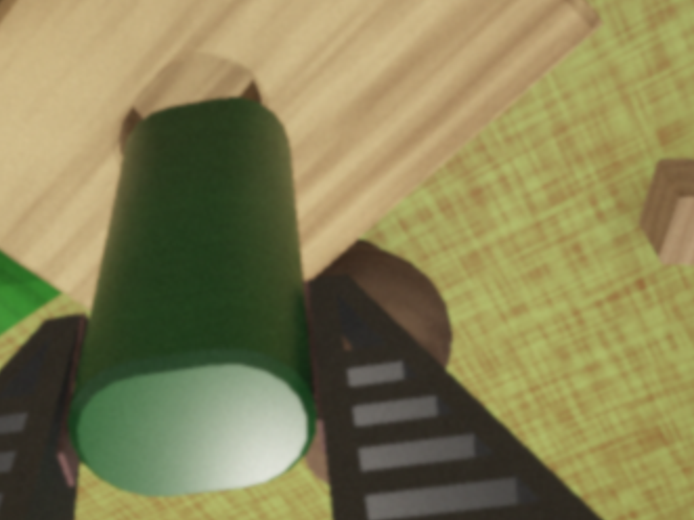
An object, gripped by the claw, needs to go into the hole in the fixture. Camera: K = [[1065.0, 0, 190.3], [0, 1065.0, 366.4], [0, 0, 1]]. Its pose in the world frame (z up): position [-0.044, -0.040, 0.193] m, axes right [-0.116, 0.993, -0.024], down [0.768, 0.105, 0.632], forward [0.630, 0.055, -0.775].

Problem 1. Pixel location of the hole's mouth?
(189, 129)
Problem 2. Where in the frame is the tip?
(206, 154)
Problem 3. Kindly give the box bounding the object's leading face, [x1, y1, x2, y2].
[131, 101, 282, 204]
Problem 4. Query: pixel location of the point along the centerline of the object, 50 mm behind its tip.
(197, 326)
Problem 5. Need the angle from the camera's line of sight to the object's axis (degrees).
24°
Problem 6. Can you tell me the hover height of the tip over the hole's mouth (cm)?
1.13 cm
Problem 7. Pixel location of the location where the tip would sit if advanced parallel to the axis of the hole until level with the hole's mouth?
(207, 122)
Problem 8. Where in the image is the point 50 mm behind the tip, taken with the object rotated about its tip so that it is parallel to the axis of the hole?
(201, 348)
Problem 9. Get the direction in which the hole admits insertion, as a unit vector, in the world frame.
[0.00, 0.00, -1.00]
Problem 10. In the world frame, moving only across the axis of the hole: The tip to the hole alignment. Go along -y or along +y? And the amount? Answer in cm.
-y, 0.28 cm
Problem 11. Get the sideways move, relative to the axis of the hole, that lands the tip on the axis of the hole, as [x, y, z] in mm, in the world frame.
[1.6, -2.8, 0.0]
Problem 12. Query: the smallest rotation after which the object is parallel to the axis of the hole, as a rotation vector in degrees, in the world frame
[-1, 4, 0]
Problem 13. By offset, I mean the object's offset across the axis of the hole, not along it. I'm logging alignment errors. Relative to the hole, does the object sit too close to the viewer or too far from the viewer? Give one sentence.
It sits too close to the viewer.
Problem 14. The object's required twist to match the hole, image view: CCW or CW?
CCW
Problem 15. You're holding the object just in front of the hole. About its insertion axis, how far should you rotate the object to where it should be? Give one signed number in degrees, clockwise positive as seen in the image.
-38°
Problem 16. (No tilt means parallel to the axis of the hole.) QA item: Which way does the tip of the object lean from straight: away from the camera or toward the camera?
The tip leans 4° away from the camera.
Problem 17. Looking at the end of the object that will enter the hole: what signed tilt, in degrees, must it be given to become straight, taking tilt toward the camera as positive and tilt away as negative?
4°
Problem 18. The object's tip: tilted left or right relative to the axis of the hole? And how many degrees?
Right, 1°
